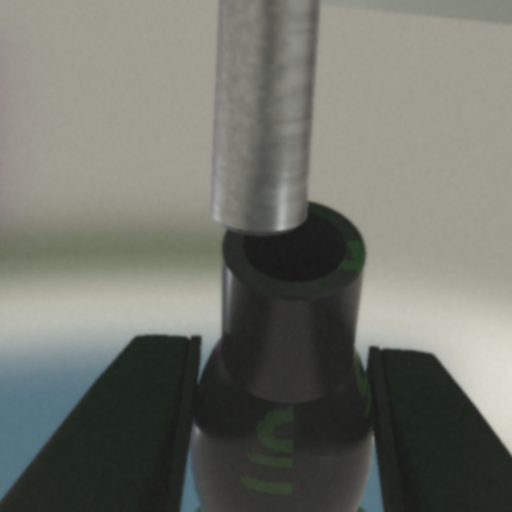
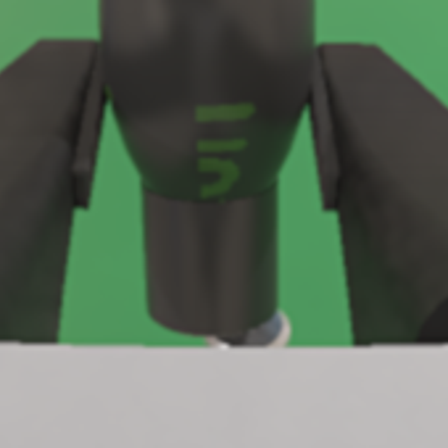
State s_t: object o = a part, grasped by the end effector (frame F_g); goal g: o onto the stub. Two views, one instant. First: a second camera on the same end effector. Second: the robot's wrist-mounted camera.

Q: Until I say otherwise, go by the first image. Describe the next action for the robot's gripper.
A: Tilt the part's rear end 20° toward the camera, pivoting on its leading end. Shift the part 4 mm left. Then guide it straight on.

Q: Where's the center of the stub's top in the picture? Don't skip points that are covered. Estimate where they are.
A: [258, 220]

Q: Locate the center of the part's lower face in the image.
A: [294, 244]

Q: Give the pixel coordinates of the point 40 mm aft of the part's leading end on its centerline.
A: [278, 480]

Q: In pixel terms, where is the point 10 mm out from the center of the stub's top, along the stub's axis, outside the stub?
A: [253, 311]

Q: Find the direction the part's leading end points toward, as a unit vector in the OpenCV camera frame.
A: [0.04, -0.84, -0.55]

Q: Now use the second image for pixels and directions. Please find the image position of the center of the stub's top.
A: [246, 323]

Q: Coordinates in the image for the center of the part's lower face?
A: [212, 307]

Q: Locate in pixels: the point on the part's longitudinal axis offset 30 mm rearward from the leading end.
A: [207, 39]

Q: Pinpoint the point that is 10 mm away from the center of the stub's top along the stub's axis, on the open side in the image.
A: [247, 260]

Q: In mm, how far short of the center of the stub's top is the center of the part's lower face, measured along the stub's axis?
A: 3 mm

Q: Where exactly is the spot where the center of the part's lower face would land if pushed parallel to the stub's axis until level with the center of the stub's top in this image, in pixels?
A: [212, 322]

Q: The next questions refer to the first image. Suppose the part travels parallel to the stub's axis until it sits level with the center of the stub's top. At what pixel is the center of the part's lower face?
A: [295, 221]

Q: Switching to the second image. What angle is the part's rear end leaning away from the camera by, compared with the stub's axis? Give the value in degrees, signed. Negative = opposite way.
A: +20

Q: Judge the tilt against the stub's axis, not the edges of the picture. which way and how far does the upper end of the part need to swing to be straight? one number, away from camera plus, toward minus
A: -20°

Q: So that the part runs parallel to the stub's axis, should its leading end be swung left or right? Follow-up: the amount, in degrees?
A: left, 1°

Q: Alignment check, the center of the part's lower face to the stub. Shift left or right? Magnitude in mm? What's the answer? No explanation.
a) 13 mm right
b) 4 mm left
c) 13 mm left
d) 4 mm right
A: d

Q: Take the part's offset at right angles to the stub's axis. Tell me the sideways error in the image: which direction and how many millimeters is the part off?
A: Left, 4 mm
